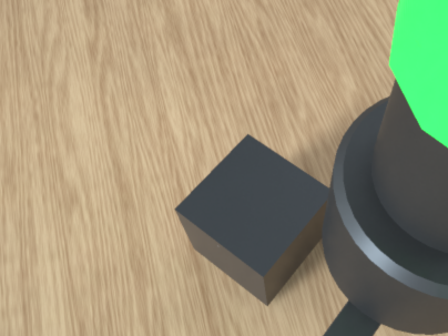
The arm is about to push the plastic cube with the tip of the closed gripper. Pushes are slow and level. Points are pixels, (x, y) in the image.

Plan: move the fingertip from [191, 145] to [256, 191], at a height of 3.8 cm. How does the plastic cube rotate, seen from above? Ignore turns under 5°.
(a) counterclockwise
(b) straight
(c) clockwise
c
